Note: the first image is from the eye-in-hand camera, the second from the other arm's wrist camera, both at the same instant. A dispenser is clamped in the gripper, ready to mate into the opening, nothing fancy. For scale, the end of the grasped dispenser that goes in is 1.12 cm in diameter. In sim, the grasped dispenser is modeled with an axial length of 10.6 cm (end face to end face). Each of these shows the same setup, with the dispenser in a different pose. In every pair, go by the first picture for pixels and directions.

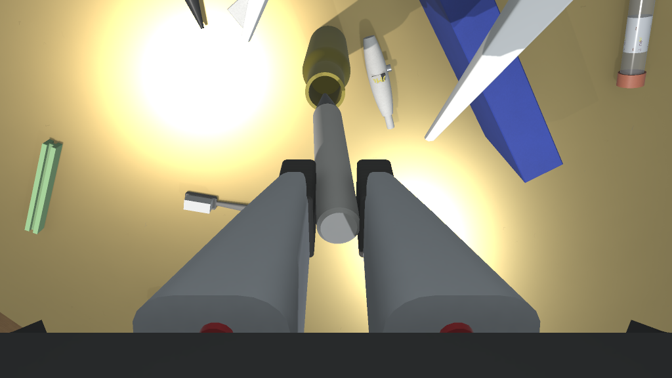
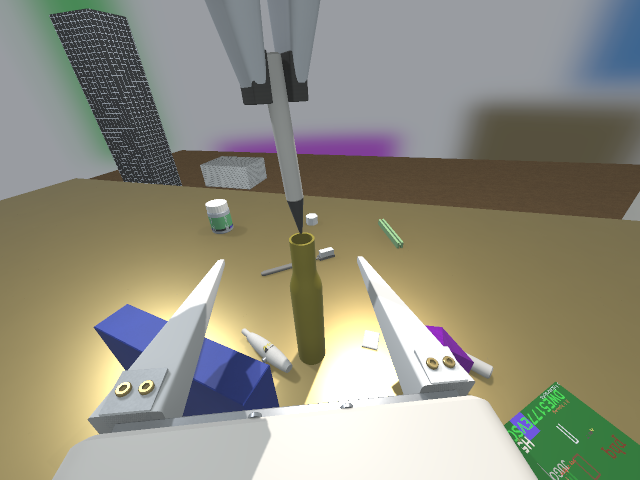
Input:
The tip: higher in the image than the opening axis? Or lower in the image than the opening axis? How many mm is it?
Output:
0 mm
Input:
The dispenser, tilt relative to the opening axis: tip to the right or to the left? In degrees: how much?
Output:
left, 3°
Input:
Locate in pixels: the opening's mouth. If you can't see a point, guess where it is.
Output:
(325, 92)

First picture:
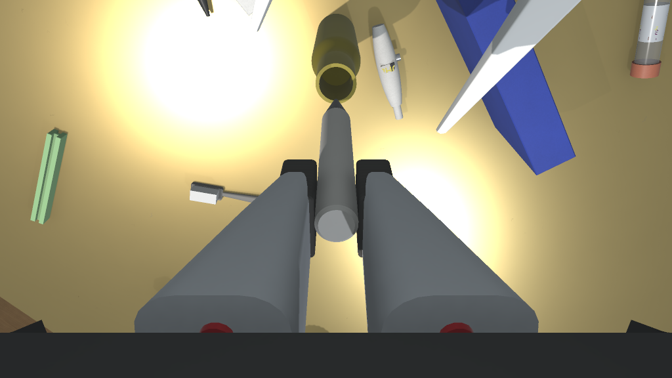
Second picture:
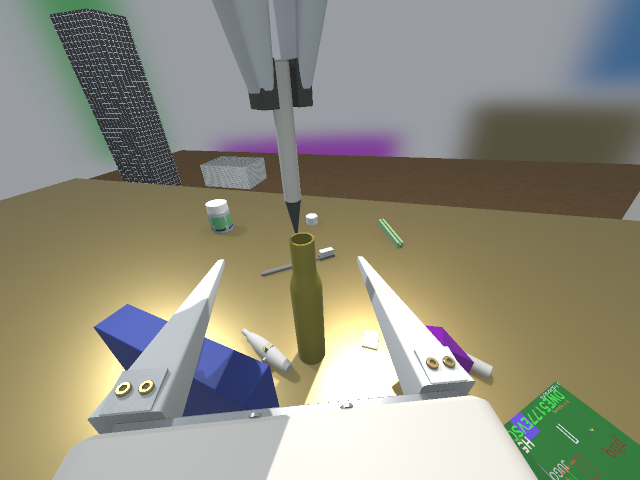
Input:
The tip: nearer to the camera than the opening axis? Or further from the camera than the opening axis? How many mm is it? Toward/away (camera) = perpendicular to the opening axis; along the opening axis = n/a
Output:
further, 7 mm
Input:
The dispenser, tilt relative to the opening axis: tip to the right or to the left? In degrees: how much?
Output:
0°
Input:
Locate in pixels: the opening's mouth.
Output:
(336, 84)

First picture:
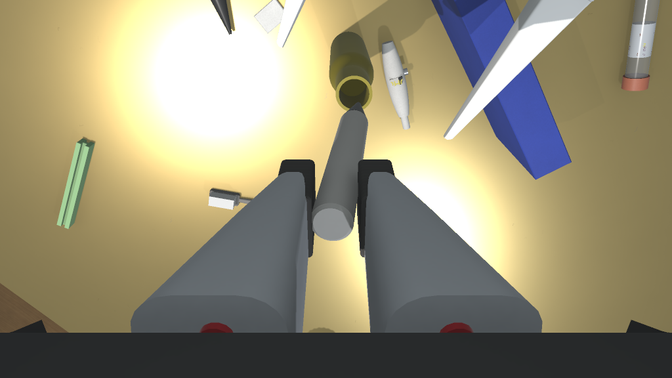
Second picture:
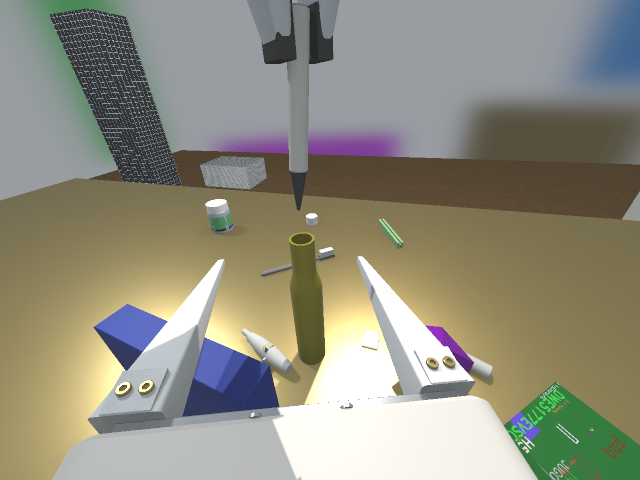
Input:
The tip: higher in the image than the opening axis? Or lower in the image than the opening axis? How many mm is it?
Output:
higher, 1 mm
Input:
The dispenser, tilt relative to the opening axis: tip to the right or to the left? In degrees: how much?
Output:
right, 6°
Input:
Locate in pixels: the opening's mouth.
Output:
(354, 94)
